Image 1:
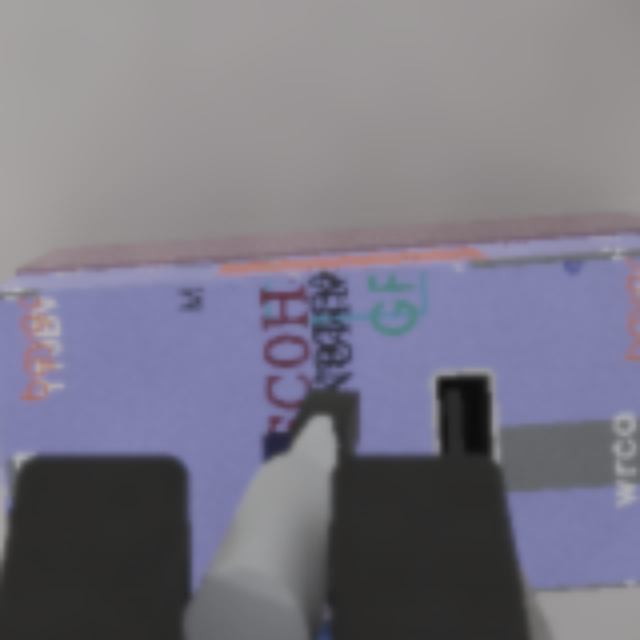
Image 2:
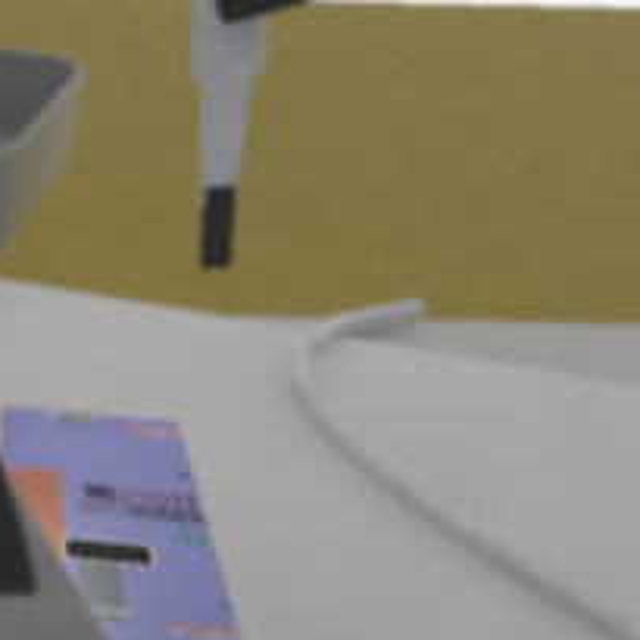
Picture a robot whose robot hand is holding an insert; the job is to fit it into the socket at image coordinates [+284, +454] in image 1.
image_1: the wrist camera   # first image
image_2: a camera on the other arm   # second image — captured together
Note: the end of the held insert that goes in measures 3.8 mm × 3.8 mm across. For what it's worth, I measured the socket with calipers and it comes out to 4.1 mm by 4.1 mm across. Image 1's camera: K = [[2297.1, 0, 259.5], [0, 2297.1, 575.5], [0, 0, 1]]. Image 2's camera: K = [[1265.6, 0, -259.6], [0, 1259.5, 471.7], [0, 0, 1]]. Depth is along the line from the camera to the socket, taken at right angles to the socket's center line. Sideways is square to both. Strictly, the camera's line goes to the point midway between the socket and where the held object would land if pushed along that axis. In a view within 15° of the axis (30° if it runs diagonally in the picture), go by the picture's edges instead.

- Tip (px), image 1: (333, 413)
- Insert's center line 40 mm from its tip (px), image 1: (265, 597)
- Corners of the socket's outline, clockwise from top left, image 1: (260, 433), (305, 430), (308, 474), (263, 477)
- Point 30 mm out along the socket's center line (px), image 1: (286, 506)
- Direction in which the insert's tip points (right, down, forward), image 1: [0.13, -0.33, 0.94]
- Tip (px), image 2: (214, 265)
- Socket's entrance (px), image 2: (98, 491)
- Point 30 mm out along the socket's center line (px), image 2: (133, 321)
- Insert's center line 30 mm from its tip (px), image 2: (228, 39)
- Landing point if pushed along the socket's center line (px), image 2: (155, 510)
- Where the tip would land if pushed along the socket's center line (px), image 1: (321, 358)

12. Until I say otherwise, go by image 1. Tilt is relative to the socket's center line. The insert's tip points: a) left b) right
b

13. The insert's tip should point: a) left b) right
a

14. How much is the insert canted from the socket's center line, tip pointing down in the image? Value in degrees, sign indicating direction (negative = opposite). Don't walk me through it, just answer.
-8.2

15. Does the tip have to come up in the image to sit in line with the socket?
No

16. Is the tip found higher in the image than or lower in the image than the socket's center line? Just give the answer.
Higher

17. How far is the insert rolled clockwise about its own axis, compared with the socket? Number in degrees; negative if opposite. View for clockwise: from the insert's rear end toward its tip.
4.3

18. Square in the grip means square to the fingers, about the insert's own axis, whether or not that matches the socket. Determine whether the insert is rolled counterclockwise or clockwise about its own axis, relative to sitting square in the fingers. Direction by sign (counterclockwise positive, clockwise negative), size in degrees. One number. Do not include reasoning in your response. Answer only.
0.0

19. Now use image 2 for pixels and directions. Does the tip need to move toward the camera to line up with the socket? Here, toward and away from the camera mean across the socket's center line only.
No

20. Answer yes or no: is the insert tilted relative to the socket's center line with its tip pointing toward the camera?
Yes

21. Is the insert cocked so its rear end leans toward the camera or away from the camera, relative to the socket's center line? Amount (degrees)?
Away, 5.8 degrees
